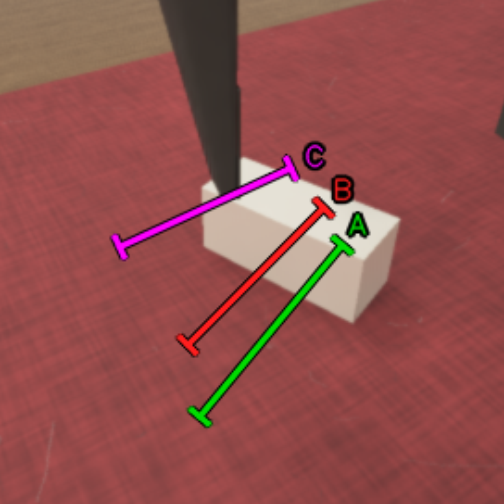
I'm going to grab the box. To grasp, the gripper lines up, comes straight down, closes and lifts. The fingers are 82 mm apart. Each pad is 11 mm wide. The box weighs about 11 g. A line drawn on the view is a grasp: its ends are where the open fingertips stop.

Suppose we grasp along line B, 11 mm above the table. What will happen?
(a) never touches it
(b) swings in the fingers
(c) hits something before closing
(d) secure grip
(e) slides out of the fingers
d
